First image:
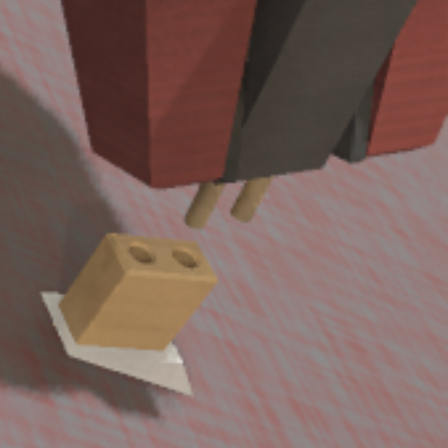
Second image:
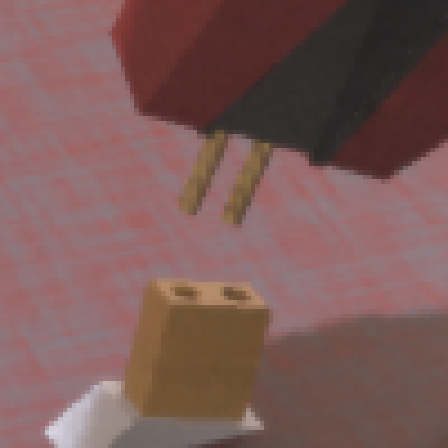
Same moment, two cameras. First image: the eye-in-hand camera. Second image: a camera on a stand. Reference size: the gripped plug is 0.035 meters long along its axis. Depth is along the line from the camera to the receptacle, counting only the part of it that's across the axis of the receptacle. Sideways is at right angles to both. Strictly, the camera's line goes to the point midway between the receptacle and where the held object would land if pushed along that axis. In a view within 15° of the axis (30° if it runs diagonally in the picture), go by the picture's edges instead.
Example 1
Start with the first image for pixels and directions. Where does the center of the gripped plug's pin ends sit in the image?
(217, 218)

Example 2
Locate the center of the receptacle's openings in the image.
(163, 255)

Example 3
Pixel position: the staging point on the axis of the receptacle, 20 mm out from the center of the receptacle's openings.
(270, 109)

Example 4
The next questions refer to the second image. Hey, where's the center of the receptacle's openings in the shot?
(210, 293)

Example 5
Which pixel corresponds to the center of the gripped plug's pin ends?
(208, 216)

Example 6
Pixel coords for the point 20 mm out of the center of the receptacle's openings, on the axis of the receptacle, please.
(262, 89)

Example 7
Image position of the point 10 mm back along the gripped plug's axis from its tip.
(252, 116)

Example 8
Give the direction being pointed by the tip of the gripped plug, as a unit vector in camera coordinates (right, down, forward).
[-0.41, 0.84, 0.35]

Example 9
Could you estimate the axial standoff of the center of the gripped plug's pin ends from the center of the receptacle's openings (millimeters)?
7.0 mm

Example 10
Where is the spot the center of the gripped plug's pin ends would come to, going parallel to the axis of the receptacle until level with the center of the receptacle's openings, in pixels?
(190, 286)

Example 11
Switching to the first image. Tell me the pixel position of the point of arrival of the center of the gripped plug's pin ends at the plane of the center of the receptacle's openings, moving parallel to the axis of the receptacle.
(182, 265)

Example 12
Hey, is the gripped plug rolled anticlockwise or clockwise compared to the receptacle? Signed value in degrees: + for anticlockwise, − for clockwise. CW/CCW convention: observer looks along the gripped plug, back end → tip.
7

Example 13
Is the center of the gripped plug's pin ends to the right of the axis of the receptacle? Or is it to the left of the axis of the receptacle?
Right

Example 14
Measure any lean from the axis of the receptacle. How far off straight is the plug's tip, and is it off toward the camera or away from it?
9°, away from the camera

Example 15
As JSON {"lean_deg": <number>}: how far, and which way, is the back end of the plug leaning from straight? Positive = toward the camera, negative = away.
{"lean_deg": 9}
